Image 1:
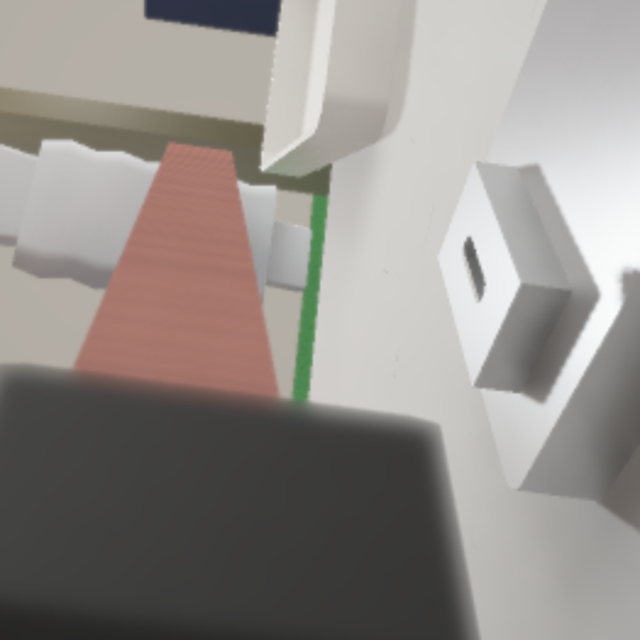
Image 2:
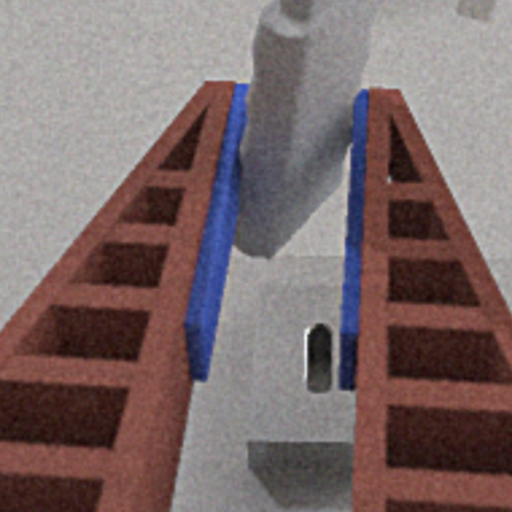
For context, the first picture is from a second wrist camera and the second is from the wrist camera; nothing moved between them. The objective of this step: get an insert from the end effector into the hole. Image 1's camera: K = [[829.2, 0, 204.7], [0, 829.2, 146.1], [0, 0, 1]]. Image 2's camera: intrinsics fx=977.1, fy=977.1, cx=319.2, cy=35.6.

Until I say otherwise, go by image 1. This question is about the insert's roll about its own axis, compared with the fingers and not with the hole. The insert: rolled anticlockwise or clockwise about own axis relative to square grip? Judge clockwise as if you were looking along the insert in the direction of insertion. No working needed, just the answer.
Clockwise

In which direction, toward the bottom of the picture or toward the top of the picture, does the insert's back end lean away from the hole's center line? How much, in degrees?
Up, 3.8 degrees

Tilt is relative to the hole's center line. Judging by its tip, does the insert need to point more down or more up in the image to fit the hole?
up

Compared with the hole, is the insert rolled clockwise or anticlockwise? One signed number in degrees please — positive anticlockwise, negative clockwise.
-33.3

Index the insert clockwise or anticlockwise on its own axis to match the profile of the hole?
Anticlockwise

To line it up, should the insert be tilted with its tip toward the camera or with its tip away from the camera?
Tilt it 6.8° with its tip toward the camera.

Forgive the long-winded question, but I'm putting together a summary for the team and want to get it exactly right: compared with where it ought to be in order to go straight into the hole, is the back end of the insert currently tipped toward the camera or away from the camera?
Toward

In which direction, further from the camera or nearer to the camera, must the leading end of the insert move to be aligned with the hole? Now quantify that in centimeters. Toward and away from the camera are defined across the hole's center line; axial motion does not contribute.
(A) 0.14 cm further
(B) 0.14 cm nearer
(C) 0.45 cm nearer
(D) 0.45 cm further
C

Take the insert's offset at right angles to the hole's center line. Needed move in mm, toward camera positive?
4.5 mm
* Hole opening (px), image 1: [473, 268]
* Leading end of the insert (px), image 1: [306, 260]
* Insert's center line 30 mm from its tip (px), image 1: [77, 212]
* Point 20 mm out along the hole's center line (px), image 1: [314, 246]
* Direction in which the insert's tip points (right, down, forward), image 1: [0.97, 0.22, 0.13]
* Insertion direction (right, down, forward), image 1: [0.99, 0.14, 0.02]
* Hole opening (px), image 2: [319, 357]
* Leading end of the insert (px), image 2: [283, 235]
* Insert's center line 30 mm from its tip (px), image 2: [316, 40]
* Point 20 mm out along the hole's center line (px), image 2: [320, 251]
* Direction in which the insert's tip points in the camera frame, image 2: [-0.13, 0.77, 0.62]
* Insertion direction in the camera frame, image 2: [-0.01, 0.81, 0.59]
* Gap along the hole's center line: 2.01 cm
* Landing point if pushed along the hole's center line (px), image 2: [286, 342]
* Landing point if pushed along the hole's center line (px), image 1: [459, 281]

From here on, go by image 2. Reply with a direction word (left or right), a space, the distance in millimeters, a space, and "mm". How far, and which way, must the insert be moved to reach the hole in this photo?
right 4.2 mm

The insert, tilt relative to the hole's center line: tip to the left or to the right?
Left

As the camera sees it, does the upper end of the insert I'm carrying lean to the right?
Yes

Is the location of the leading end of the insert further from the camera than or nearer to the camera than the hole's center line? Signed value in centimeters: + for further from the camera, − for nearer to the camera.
0.24

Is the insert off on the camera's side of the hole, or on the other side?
the other side
